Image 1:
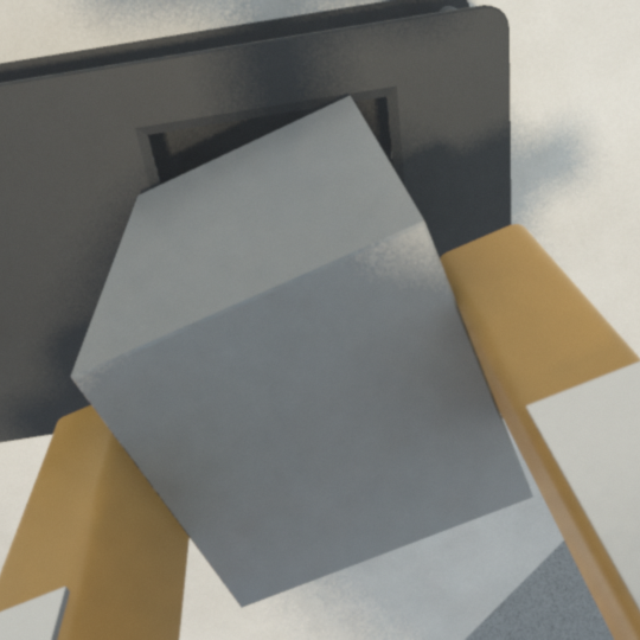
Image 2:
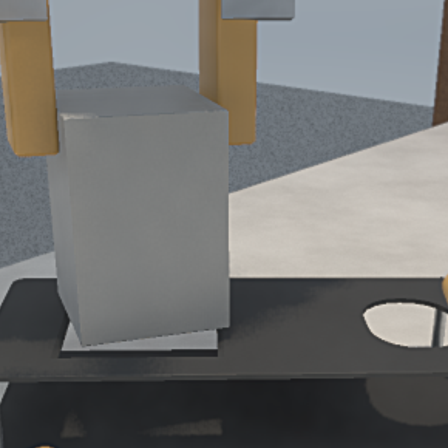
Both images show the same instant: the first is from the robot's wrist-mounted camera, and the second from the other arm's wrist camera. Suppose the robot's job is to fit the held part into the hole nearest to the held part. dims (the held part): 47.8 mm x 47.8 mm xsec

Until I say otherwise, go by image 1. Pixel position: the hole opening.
(286, 229)

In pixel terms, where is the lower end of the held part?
(291, 244)

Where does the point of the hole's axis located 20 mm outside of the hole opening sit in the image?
(290, 266)

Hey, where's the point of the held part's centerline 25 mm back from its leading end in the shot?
(298, 295)

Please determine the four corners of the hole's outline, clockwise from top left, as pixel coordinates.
(146, 136), (387, 97), (406, 310), (198, 343)

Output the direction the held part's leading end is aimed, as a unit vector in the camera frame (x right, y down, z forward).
[-0.08, -0.48, 0.88]

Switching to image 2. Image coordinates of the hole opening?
(142, 323)

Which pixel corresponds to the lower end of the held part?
(140, 310)

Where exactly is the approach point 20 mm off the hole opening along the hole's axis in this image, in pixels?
(140, 267)

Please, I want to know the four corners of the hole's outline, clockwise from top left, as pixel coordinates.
(76, 296), (214, 295), (218, 353), (57, 355)

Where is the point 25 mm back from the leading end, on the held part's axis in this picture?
(137, 239)

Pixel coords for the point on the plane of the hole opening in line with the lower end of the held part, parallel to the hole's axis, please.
(140, 321)

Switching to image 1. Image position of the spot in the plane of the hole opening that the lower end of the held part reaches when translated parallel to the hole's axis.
(290, 237)

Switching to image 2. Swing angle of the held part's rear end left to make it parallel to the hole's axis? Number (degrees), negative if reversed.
-0.5

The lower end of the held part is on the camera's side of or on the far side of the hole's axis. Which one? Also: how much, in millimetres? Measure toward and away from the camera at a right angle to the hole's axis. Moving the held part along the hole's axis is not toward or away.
2.1 mm to the far side

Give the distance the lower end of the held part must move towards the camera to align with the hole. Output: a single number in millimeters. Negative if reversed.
2.1

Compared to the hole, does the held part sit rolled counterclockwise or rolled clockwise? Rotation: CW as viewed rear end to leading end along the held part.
counterclockwise

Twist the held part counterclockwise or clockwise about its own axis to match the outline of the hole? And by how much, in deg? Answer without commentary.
16.0° clockwise

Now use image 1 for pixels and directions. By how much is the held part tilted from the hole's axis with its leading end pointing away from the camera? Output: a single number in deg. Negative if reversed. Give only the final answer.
0.0

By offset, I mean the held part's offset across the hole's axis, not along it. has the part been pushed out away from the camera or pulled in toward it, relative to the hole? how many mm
pushed out away from the camera, 2.0 mm

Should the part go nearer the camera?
Yes
